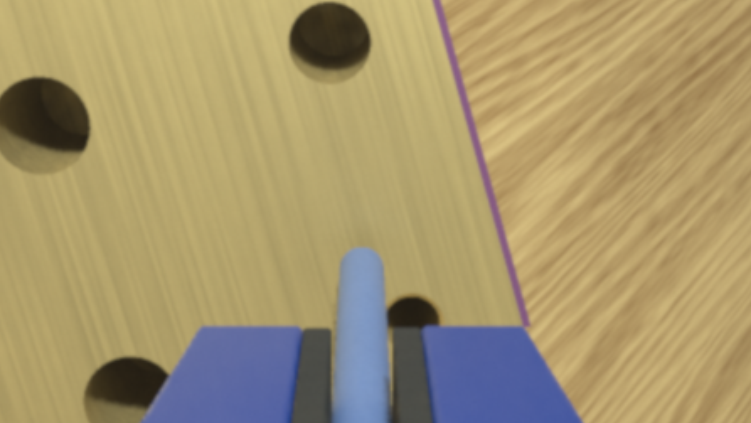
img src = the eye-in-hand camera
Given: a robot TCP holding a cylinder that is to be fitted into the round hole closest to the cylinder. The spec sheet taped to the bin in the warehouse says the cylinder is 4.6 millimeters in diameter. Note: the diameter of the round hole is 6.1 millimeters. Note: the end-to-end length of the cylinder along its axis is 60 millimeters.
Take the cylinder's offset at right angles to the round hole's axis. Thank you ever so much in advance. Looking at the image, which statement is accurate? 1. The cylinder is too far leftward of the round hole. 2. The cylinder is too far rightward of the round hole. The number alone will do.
1
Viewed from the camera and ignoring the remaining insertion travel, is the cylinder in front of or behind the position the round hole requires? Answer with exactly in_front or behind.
in_front
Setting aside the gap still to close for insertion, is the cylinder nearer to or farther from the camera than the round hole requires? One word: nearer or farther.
nearer
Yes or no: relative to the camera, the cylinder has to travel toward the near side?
No
